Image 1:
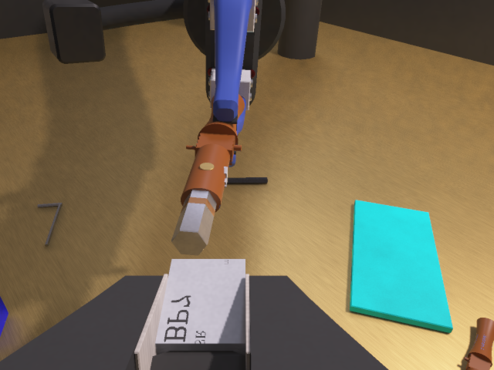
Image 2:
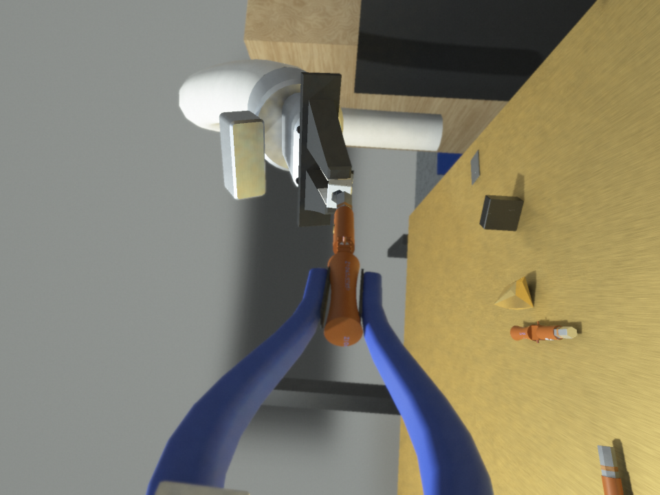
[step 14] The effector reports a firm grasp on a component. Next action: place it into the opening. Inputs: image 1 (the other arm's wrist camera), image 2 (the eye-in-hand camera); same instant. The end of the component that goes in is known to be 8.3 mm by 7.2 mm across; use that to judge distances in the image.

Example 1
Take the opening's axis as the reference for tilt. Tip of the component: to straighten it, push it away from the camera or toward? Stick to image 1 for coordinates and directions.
Away
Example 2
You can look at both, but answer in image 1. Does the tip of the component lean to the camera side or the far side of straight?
It leans to the camera side, by 4°.
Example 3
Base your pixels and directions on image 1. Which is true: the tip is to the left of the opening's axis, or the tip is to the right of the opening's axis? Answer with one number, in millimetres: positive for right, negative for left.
-5.3
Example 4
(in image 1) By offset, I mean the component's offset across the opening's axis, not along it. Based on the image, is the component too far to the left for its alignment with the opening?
Yes
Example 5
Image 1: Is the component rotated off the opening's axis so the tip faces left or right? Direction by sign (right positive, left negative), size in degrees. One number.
-4
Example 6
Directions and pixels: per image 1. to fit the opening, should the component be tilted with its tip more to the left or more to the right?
right
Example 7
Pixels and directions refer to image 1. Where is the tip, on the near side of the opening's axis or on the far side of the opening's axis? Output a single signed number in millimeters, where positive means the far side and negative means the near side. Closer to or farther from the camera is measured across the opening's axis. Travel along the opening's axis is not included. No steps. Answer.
4.0
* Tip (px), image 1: (189, 243)
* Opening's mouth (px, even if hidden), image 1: (210, 279)
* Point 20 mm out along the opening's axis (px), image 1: (216, 211)
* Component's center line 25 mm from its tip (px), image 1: (205, 183)
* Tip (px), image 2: (344, 198)
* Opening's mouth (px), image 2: (338, 197)
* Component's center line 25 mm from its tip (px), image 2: (344, 226)
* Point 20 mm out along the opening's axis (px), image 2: (335, 215)
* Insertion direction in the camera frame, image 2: [0.10, -0.54, 0.84]
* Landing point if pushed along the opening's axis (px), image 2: (345, 187)
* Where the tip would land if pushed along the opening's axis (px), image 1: (181, 289)
